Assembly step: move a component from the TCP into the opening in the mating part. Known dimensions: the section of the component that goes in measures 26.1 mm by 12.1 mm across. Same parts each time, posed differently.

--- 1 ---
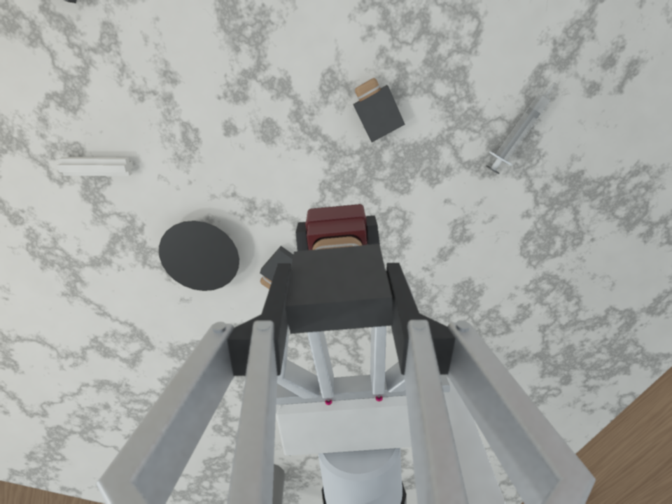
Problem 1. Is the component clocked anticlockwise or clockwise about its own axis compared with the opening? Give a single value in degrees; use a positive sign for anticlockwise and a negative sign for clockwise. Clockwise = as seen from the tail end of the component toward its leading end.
0.0

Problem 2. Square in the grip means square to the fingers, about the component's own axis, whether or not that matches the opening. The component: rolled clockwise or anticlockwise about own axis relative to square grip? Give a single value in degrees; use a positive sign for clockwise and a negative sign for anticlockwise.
-5.5

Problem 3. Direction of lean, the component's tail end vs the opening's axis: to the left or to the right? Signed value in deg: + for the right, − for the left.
0.0

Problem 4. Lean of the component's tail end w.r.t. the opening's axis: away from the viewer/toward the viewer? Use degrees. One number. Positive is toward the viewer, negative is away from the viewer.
+0.2

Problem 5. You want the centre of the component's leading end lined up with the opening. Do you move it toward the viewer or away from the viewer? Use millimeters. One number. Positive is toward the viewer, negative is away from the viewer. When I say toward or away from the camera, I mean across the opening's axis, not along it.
+0.1
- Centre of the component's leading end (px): [337, 247]

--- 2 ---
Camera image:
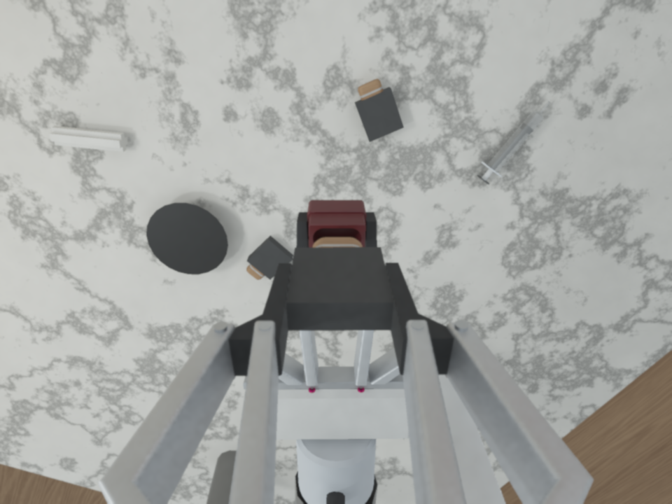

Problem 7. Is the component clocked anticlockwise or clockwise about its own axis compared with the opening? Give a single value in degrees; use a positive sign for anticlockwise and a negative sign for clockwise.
0.0

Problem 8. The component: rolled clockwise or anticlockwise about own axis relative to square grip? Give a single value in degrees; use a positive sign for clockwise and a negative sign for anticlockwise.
0.0

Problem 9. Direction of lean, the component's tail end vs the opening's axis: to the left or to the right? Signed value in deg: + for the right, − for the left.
0.0

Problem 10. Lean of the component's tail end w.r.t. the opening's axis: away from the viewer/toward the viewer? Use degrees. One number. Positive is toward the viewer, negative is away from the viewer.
0.0

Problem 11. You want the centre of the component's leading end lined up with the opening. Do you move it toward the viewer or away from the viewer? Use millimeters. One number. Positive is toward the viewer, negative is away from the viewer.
0.0
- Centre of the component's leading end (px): [337, 246]

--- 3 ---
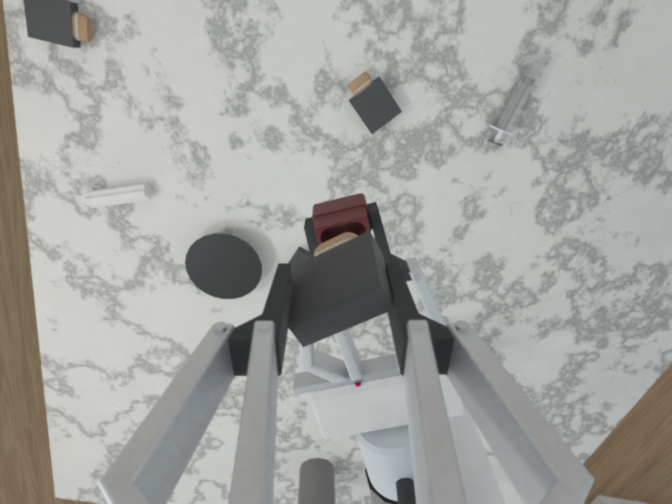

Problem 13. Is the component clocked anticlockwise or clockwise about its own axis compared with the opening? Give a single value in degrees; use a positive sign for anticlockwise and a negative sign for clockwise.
+14.2

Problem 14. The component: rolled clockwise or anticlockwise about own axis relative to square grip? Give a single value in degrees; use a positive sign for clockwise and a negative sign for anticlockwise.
-28.1

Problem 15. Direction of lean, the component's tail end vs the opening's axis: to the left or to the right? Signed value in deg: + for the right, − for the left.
-0.6

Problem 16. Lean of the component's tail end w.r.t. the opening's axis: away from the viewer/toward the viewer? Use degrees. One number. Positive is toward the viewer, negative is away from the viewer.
-0.3

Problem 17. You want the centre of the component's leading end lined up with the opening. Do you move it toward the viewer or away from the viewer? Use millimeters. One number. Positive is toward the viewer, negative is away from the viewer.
-2.1
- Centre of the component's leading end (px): [337, 246]
